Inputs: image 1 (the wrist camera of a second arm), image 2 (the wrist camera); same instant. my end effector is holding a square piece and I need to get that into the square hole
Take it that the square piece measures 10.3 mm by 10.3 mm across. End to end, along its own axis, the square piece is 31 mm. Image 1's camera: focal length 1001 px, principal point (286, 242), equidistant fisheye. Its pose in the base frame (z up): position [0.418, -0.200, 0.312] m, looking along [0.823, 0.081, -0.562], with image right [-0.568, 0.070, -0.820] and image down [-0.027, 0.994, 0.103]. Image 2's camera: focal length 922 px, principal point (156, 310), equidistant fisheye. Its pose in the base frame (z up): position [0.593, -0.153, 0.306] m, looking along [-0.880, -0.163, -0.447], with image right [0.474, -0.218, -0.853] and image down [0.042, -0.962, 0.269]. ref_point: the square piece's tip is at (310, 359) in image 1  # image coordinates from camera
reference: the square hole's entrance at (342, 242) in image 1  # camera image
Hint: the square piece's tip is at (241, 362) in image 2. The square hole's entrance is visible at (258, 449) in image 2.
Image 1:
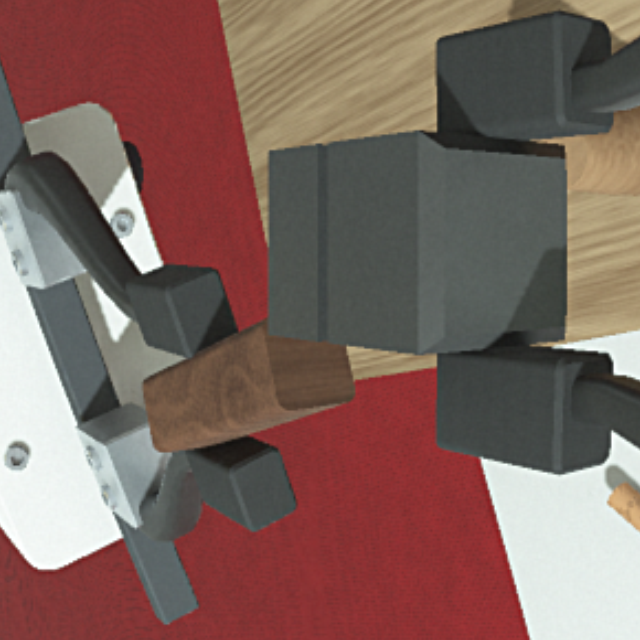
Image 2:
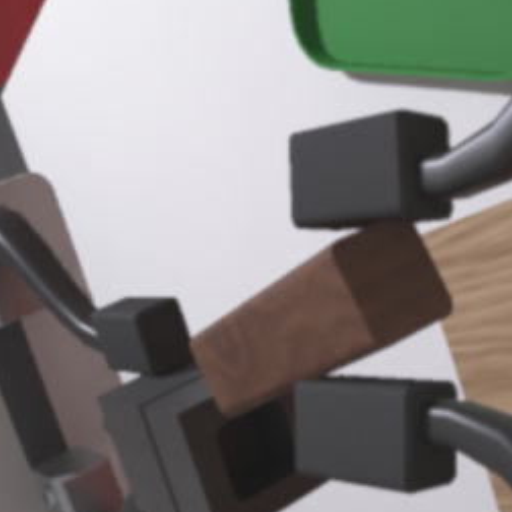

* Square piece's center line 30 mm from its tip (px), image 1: (186, 409)
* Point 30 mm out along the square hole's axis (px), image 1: (202, 242)
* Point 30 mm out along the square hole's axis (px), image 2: (431, 489)
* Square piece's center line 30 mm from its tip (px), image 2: (386, 283)
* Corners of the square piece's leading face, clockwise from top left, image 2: (185, 338), (256, 308), (294, 385), (224, 420)
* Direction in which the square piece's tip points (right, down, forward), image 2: [-0.35, 0.28, 0.89]
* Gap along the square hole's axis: 4.2 mm
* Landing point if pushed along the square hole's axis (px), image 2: (221, 360)
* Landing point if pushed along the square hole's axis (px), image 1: (333, 363)

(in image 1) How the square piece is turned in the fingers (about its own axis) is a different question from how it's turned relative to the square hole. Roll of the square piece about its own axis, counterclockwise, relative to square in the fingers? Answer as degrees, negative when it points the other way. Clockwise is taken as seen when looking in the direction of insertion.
19

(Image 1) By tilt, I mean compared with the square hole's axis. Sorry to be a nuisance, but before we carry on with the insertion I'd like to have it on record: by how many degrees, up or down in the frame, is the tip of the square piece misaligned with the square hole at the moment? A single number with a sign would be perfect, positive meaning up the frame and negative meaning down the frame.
+18°

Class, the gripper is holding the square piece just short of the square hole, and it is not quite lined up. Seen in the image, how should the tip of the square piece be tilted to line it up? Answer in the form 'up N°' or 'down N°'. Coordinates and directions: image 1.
down 18°

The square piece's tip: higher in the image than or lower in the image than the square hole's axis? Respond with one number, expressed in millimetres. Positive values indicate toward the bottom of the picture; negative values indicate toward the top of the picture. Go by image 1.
12.6

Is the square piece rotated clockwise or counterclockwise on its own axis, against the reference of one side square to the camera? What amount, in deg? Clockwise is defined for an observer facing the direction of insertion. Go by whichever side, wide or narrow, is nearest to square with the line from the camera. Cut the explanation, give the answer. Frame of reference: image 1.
Counterclockwise, 13°
